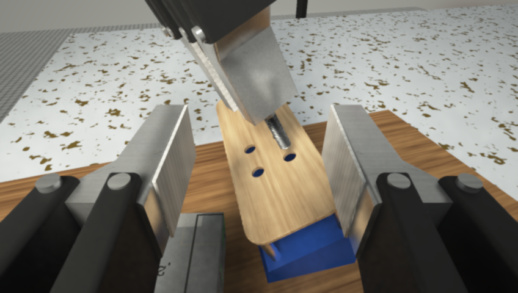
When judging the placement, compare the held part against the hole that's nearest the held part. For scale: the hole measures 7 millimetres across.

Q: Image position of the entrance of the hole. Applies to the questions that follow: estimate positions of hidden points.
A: x=289, y=156
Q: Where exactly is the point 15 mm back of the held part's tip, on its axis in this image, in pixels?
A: x=272, y=122
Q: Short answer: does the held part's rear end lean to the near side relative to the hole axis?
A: No
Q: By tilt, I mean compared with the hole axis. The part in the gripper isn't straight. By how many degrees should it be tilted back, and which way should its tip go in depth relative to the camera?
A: 5°, tip away from the camera
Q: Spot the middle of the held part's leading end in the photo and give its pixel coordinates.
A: x=285, y=145
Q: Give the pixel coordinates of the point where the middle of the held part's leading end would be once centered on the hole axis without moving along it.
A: x=284, y=145
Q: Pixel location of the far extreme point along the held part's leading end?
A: x=284, y=142
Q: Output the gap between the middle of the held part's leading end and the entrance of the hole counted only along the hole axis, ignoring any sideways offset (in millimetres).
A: 7.8 mm
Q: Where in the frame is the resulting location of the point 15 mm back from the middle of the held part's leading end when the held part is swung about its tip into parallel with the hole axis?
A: x=274, y=123
